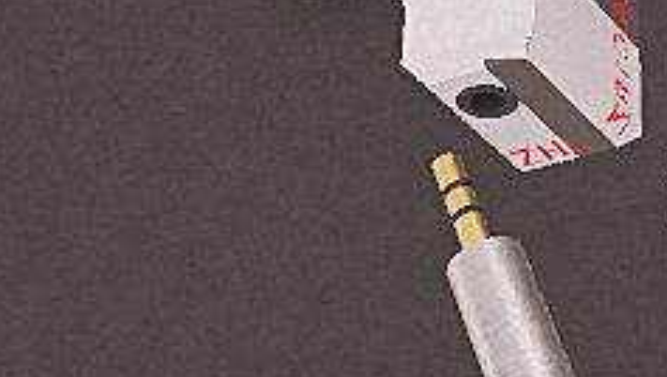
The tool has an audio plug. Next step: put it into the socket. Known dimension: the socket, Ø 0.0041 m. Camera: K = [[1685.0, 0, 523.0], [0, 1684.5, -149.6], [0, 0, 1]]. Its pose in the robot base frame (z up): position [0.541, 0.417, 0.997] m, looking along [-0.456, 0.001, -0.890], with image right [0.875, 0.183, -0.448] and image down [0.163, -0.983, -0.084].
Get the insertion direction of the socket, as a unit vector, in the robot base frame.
[-0.40, 0.76, -0.52]

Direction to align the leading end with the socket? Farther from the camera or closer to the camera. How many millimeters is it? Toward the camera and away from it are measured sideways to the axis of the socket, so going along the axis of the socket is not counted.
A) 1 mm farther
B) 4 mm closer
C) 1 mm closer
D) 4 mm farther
B

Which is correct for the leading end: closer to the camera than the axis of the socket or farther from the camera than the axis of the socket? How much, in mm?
Farther, 4 mm

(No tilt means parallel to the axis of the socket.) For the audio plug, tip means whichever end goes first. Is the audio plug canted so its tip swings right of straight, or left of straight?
Left

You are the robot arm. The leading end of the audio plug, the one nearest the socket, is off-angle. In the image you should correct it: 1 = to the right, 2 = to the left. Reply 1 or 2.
1

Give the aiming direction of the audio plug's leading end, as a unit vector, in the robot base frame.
[-0.70, 0.61, -0.37]

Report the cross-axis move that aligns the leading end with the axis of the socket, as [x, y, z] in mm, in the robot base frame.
[5.2, 3.4, 1.0]

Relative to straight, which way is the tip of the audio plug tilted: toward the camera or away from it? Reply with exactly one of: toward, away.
away

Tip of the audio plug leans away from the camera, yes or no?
Yes

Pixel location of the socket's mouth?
x=487, y=101

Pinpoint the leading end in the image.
x=445, y=159

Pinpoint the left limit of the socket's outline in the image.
x=469, y=100

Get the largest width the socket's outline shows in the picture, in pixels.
36 px

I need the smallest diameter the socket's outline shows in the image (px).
19 px

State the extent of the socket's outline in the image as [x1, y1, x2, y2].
[469, 92, 505, 110]

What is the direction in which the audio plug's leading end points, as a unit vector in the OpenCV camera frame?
[-0.34, -0.68, 0.65]

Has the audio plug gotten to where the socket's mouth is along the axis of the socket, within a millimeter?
No

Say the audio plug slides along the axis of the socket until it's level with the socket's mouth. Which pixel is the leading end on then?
x=447, y=119
